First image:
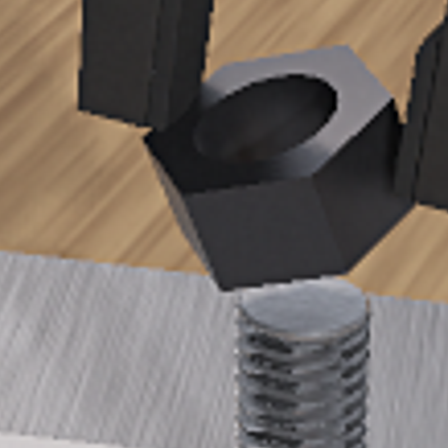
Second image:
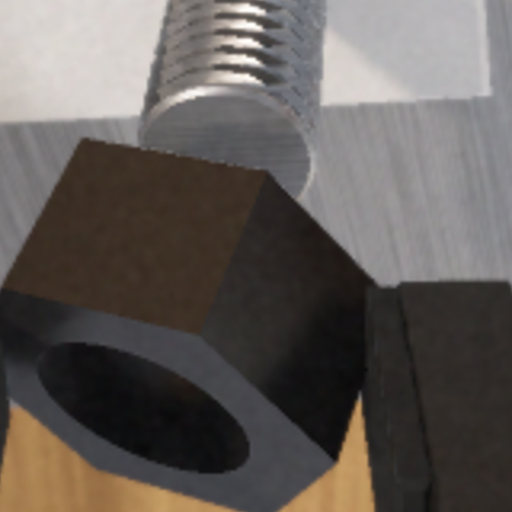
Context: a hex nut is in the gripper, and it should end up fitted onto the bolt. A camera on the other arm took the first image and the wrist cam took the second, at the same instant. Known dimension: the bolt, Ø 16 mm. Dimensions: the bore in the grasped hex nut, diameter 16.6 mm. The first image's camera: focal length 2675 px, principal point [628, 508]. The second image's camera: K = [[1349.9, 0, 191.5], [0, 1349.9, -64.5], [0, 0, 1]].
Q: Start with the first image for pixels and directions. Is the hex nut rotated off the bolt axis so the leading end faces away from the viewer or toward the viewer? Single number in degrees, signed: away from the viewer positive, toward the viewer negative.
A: +8
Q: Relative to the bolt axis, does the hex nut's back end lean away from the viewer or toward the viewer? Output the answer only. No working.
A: Toward
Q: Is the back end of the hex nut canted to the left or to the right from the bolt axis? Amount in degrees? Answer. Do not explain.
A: Left, 19 degrees
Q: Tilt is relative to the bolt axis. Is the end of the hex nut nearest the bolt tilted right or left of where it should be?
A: right
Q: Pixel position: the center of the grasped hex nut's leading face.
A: [303, 215]
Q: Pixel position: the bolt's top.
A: [304, 301]
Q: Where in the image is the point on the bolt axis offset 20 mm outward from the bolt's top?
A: [307, 143]
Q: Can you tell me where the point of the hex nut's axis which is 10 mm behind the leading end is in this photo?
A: [276, 144]
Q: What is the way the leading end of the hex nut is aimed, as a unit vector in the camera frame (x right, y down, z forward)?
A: [0.23, 0.73, 0.65]
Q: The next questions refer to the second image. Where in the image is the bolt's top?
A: [225, 161]
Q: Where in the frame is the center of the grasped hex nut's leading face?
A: [208, 254]
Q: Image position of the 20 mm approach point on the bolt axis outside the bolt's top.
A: [199, 344]
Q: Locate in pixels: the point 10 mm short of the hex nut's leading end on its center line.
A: [160, 366]
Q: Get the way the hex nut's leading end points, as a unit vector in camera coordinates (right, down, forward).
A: [0.36, -0.67, 0.65]
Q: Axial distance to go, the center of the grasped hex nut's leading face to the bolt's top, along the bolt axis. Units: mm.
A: 11.0 mm
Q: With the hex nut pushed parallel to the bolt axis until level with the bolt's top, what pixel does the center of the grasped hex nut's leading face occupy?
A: [221, 161]
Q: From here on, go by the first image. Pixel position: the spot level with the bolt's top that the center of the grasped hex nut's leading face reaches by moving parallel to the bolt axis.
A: [301, 300]
